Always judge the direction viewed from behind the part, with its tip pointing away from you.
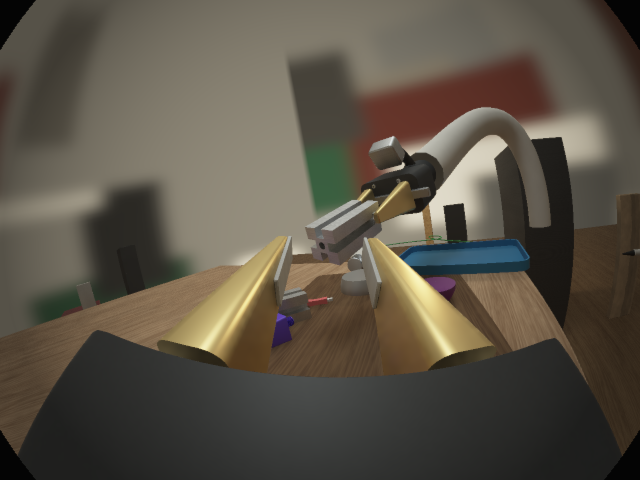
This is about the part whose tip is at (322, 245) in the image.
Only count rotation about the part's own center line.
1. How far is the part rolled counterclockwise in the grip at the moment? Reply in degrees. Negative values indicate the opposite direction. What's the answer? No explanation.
10.8
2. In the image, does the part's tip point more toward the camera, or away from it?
Toward
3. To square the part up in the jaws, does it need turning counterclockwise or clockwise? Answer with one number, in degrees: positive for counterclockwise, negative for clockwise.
-10.8
